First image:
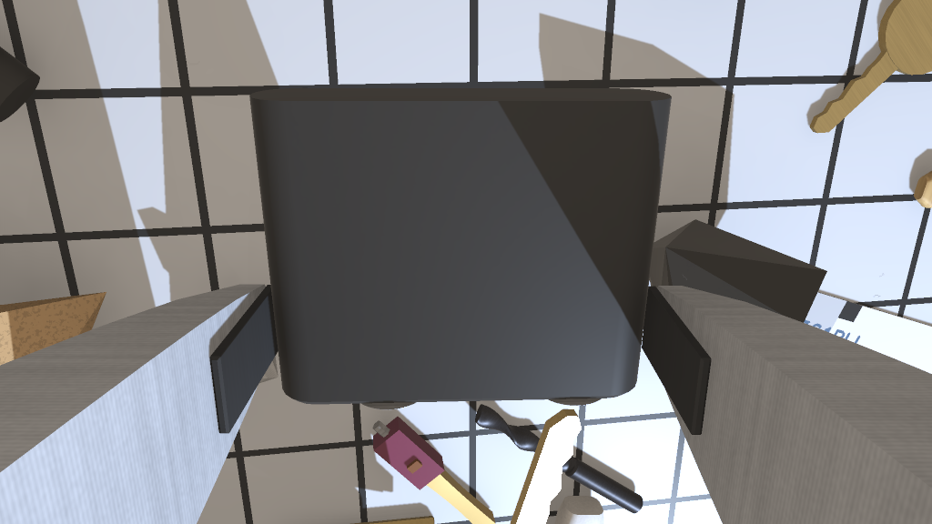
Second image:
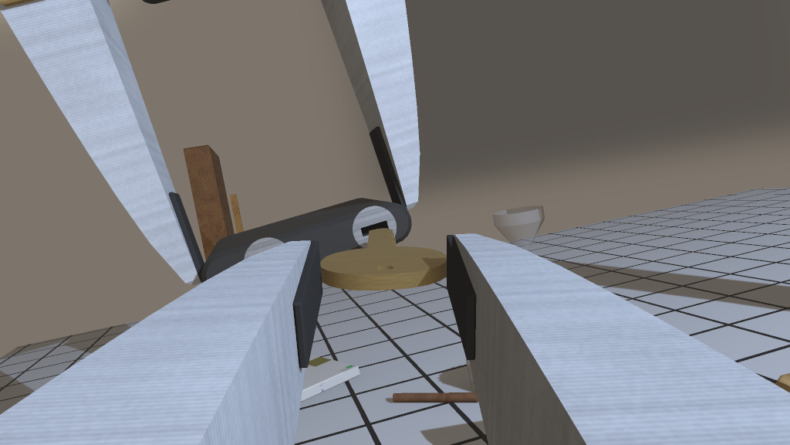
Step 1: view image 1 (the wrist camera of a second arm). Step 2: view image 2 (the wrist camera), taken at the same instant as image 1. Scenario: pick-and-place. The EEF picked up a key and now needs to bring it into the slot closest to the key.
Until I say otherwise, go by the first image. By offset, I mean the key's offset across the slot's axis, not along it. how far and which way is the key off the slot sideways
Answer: 0.6 mm right
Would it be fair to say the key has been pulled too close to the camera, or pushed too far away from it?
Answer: pushed
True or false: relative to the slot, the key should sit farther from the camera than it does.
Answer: False
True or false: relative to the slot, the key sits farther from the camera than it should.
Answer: True
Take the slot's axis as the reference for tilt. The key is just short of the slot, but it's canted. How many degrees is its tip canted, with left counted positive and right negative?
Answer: -13°
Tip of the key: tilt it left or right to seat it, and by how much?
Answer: Left by 13°
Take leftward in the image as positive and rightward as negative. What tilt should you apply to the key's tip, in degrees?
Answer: 13°
